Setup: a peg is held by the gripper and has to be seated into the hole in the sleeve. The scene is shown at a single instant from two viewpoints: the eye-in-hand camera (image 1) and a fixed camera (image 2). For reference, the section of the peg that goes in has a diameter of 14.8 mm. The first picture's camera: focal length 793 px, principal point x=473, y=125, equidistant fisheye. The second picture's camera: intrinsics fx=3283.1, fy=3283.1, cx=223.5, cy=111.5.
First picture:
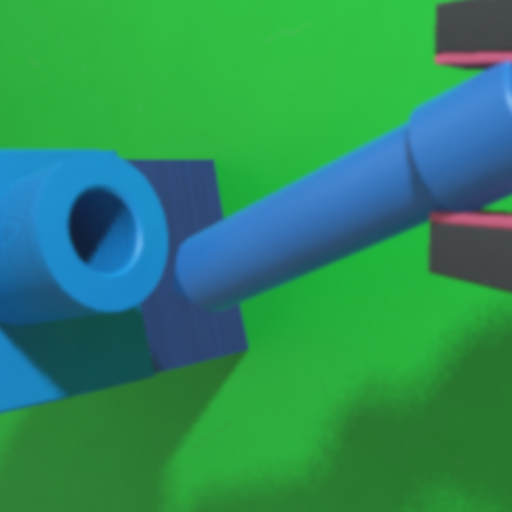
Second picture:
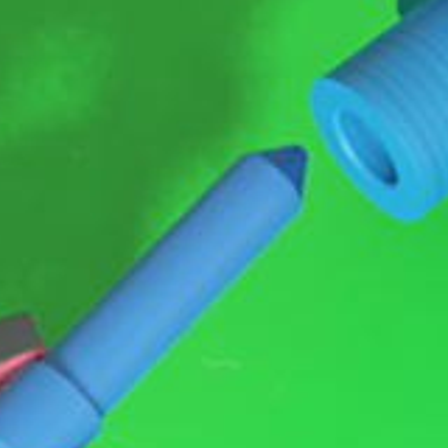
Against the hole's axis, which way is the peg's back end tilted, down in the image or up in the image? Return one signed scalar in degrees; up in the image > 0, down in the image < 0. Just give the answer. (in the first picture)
10
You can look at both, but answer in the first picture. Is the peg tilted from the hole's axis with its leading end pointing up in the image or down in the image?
down
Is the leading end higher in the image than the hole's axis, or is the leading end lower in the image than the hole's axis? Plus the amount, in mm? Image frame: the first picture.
13.4 mm lower
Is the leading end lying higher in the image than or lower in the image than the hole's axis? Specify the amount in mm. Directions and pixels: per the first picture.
13.4 mm lower
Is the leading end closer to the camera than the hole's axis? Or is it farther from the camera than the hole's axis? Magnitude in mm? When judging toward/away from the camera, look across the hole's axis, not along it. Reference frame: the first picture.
11.6 mm farther
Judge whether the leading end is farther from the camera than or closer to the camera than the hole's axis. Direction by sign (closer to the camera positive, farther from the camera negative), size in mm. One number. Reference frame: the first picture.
-11.6
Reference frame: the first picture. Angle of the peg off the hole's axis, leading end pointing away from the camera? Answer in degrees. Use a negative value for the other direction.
-1
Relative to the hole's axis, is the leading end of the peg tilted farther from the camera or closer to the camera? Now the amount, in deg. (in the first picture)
1° closer
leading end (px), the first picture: x=180, y=286
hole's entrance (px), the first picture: x=106, y=230
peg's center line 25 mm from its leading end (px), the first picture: x=264, y=246
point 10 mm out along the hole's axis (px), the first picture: x=136, y=221
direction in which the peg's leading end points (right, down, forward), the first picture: [-0.81, 0.40, 0.42]
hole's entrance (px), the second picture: x=365, y=149
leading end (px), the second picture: x=301, y=150
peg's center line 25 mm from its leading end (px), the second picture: x=211, y=243
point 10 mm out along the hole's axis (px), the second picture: x=323, y=181
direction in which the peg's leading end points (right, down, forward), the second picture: [0.65, -0.66, 0.38]
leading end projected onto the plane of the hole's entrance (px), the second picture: x=317, y=138
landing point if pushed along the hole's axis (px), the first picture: x=168, y=288
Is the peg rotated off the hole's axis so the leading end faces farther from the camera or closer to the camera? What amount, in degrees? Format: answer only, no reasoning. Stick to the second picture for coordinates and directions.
3° farther
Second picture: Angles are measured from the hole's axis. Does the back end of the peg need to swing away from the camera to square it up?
Yes
